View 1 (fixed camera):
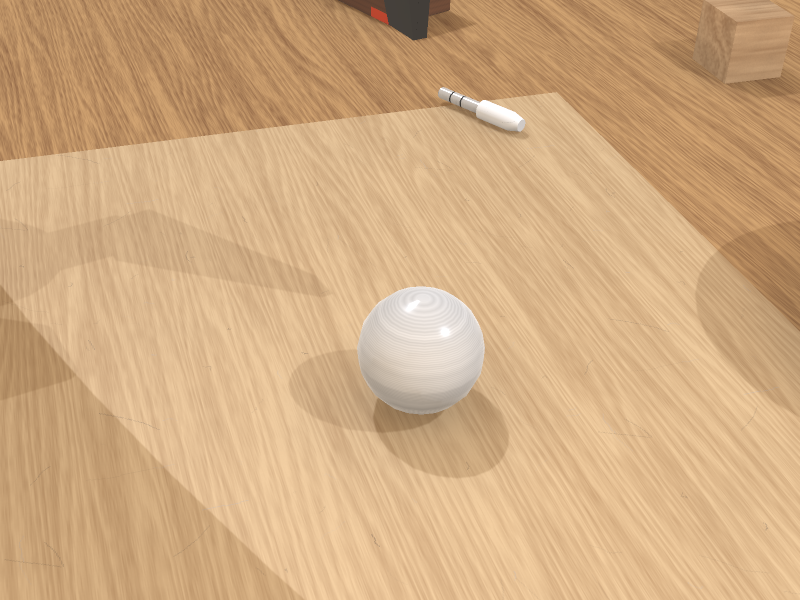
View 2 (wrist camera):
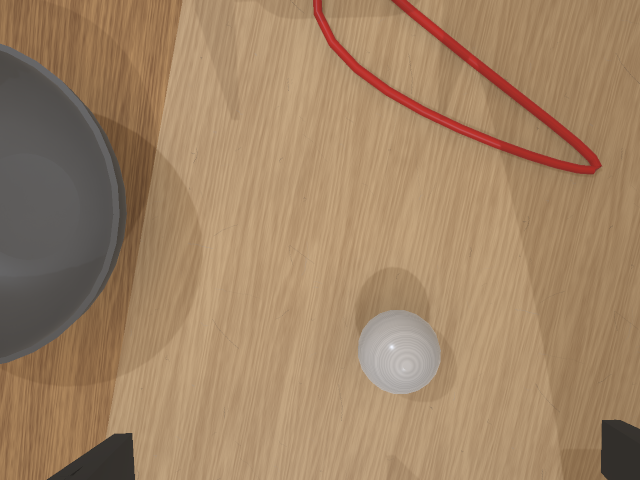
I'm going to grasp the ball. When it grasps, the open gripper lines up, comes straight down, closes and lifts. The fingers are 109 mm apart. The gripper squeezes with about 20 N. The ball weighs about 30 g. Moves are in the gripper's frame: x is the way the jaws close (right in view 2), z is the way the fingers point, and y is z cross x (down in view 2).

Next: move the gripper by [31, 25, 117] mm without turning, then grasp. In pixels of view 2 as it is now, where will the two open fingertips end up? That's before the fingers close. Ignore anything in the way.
[296, 369] and [503, 363]

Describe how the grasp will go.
It slips out of the fingers as they lift.
